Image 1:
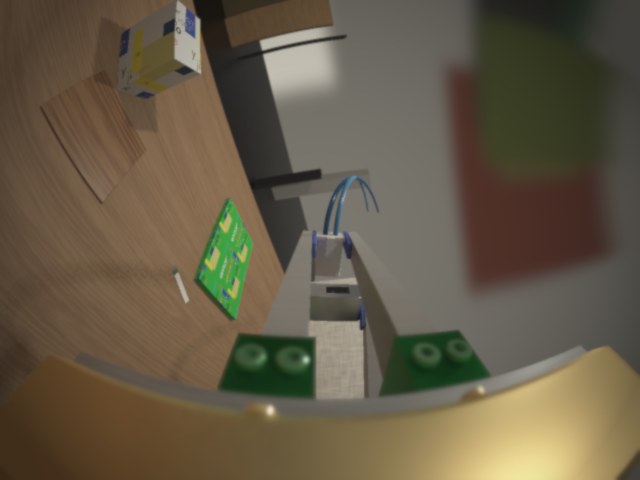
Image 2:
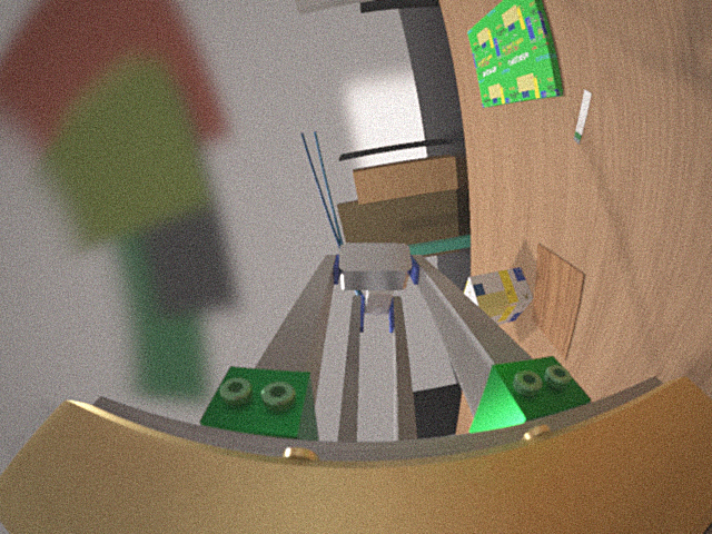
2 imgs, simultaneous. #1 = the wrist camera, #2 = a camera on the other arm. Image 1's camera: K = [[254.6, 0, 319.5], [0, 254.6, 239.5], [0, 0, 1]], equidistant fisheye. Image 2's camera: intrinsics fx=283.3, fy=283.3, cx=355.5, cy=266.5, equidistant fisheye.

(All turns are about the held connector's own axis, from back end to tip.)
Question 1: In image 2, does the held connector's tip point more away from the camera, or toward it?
toward
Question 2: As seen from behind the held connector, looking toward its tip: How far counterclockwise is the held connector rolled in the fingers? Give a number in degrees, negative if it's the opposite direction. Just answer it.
0
